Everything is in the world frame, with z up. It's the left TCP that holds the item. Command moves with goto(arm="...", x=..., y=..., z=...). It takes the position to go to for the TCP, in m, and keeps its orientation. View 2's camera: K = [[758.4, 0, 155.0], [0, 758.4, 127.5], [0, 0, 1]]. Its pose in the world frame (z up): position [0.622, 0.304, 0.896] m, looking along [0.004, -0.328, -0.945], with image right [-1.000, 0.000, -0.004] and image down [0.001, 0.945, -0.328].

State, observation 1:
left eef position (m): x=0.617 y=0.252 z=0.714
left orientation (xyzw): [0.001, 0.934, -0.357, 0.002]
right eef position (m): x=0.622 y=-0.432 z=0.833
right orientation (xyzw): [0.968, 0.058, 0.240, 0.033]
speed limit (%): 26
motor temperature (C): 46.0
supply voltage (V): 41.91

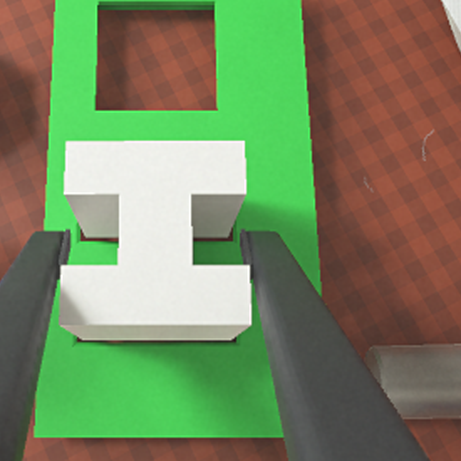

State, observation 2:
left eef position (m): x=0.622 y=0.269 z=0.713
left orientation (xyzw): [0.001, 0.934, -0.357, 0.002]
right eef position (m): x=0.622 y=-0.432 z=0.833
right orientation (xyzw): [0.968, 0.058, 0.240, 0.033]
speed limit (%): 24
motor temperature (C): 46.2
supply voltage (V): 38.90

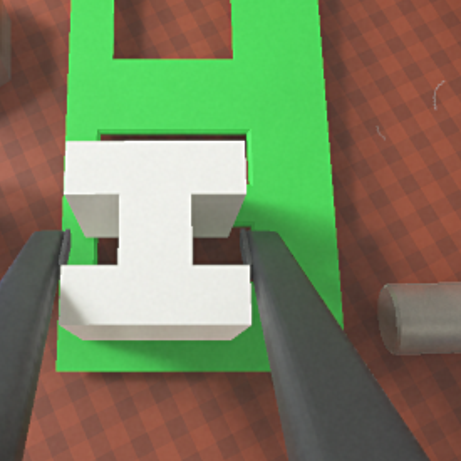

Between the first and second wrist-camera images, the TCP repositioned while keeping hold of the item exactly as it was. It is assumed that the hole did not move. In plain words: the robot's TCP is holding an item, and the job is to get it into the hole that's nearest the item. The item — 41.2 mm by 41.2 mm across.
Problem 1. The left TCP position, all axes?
x=0.622 y=0.269 z=0.713

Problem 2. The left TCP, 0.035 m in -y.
goto(arm="left", x=0.622, y=0.234, z=0.713)
